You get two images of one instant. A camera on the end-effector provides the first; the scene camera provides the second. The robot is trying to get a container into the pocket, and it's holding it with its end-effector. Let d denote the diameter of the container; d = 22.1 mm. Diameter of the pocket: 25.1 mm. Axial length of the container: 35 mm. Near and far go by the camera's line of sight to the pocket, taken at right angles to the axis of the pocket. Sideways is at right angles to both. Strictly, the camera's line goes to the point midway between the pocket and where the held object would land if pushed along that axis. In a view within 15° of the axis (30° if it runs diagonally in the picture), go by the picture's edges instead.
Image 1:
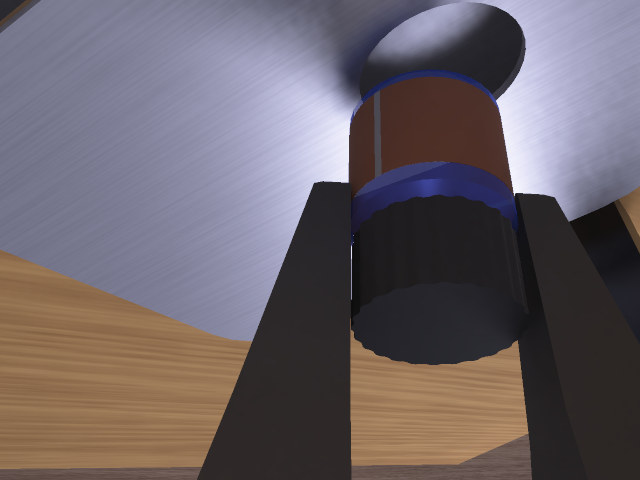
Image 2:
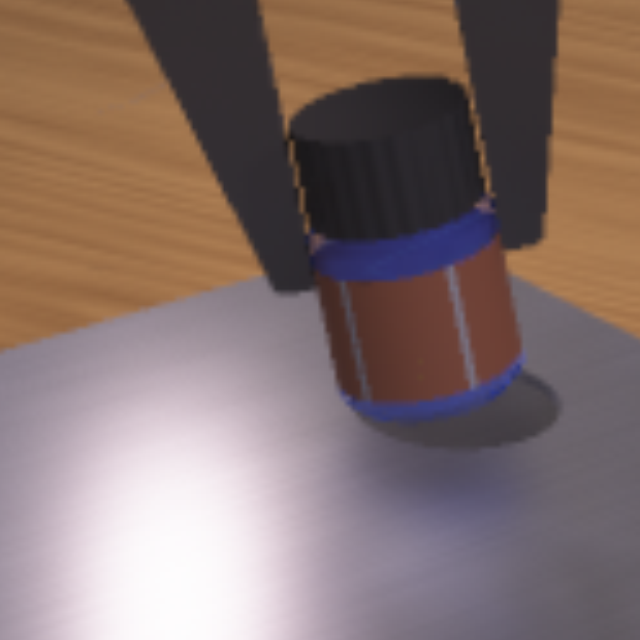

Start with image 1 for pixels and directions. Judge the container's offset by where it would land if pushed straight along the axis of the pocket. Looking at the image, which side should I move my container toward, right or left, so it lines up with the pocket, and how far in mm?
Right, 4.8 mm
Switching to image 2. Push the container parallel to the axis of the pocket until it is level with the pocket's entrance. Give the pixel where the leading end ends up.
(433, 420)
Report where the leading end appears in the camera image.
(434, 389)
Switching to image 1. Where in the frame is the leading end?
(423, 118)
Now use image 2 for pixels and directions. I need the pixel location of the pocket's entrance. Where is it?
(456, 402)
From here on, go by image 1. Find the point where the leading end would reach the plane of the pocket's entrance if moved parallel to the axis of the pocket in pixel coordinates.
(416, 98)
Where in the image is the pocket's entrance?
(442, 73)
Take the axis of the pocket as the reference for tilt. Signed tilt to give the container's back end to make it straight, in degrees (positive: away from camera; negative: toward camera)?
+7°
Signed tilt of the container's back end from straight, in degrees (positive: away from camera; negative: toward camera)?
-7°
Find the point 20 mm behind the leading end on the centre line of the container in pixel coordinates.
(431, 224)
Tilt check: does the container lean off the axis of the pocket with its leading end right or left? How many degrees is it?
10° right
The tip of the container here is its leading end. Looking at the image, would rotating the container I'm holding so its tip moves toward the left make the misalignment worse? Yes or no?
No
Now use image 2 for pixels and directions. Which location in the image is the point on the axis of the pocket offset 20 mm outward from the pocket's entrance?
(461, 248)
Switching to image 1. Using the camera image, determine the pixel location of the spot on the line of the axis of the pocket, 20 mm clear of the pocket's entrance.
(482, 179)
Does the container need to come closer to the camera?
Yes.
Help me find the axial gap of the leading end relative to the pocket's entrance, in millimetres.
4.1
